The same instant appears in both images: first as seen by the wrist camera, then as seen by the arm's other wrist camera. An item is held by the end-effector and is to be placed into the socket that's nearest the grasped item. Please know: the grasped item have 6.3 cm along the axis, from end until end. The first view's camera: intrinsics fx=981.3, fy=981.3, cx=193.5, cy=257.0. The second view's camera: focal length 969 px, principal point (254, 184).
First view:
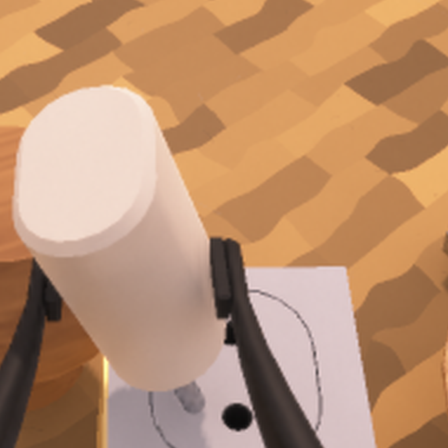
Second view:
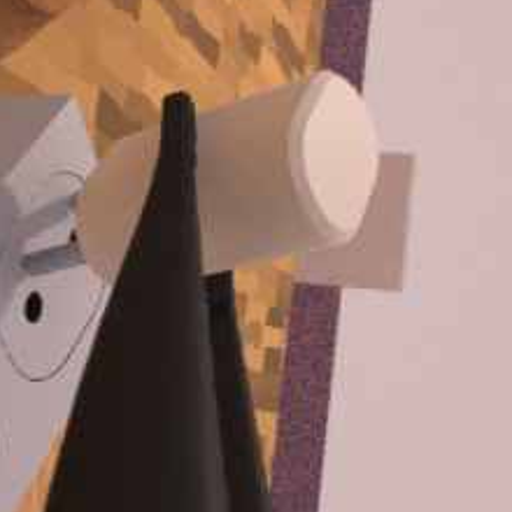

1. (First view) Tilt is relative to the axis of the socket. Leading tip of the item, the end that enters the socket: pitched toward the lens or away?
Away
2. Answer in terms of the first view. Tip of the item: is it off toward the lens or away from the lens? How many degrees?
Away from the lens, 4°
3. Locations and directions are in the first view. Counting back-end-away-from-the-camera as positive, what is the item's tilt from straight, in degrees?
-4 degrees
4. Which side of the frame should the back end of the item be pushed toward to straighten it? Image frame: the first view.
Right
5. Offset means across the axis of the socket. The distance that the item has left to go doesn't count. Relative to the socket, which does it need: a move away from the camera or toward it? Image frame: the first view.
toward
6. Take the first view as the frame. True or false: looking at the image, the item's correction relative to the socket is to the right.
True
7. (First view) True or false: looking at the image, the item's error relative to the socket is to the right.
False
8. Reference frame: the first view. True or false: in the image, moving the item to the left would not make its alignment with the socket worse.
False
